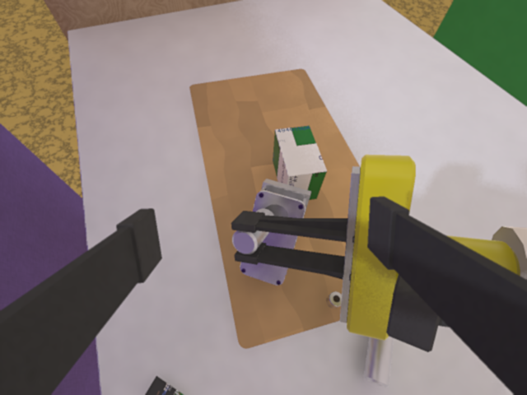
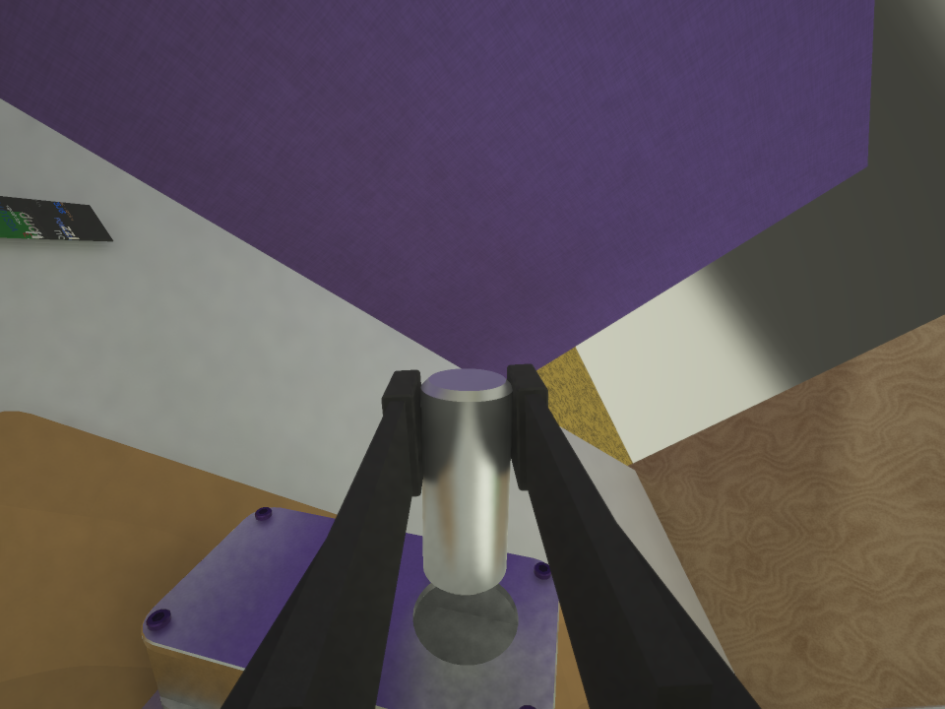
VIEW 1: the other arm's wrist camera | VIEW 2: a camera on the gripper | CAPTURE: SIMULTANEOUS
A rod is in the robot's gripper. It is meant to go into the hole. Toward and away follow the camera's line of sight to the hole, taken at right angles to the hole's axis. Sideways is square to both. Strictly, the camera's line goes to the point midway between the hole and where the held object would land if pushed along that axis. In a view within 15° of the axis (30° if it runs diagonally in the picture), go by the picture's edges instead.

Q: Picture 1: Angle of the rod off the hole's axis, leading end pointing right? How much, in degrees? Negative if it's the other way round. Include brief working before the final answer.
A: Leading end at (265, 218)
50 mm back along its center line: (247, 239)
If it were straight, that would be at (252, 239)
The difference has a component of 4.6 px left
At about 1.13 px/mm, that's 4.6 / 1.13 = 4.1 mm
Its rear end leans asin(4.1 / 50) = 5° that way, so its leading end points right
So: 5

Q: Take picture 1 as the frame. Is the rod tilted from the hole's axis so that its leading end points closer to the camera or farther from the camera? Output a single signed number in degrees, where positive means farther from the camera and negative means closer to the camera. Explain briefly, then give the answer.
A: Leading end at (265, 218)
50 mm back along its center line: (247, 239)
If it were straight, that would be at (252, 239)
The difference has a component of 3.4 px farther from the camera
At about 0.99 px/mm, that's 3.4 / 0.99 = 3.4 mm
Its rear end leans asin(3.4 / 50) = 4° that way, so its leading end points closer to the camera
So: -4

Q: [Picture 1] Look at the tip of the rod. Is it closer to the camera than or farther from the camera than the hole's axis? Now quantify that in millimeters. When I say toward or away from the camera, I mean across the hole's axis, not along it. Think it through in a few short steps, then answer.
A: Picture 1: leading end at (265, 218), hole at (275, 217)
Picture 2: leading end at (464, 569), hole at (465, 613)
Let g be the gap along the axis, d the offset away from picture 1's camera, and s the offset to the right in picture 1
s ≈ -8.4 mm
In picture 1 it looks 6.5 mm out along the axis: 0.4 g + 0.92 d + 0.03 s = 6.5
In picture 2 it looks 11.1 mm out along the axis: 0.65 g + 0.32 d - 0.69 s = 11.1
Solving: g = 5.8 mm, d = 4.8 mm
So: Farther, 4.8 mm
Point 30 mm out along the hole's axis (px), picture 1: (269, 228)
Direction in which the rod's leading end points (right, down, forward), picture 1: [0.33, -0.30, 0.90]
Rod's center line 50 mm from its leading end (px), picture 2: (466, 405)
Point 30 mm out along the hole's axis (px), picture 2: (469, 524)
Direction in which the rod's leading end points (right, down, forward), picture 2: [-0.01, 0.97, 0.25]
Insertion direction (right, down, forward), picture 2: [-0.03, 0.94, 0.35]
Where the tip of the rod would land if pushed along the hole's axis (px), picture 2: (464, 584)
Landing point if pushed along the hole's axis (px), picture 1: (266, 216)
